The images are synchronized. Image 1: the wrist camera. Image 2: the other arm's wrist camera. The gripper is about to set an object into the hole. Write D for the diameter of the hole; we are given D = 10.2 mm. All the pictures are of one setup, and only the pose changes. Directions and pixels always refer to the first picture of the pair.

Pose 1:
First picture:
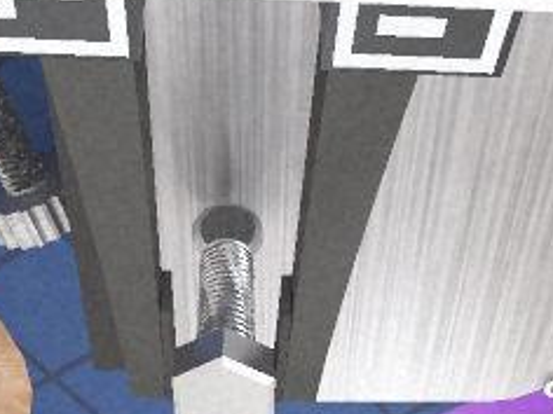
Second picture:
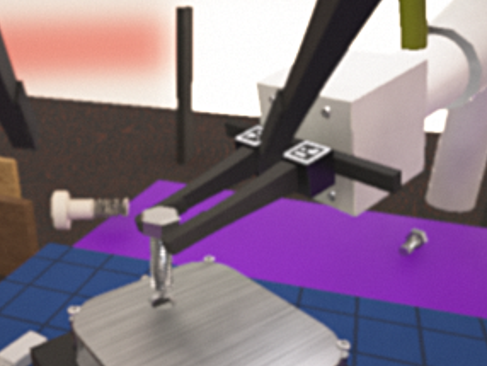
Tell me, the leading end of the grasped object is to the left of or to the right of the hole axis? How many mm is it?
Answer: 0 mm
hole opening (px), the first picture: (227, 234)
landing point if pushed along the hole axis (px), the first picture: (227, 234)

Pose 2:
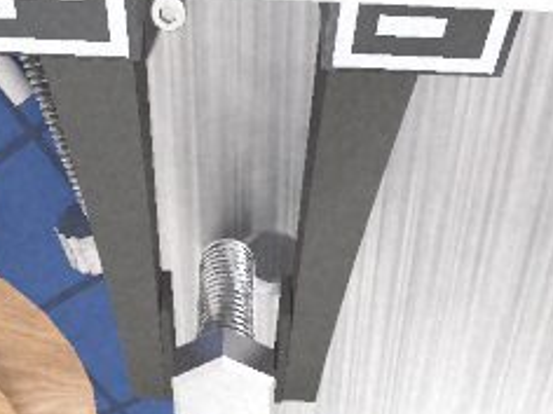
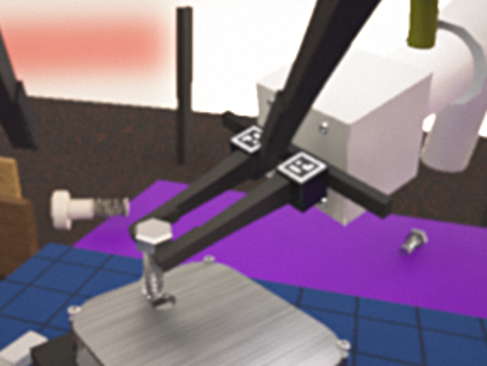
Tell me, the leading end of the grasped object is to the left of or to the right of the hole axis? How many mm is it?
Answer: 8 mm left
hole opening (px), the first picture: (271, 263)
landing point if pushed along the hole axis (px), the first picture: (228, 257)
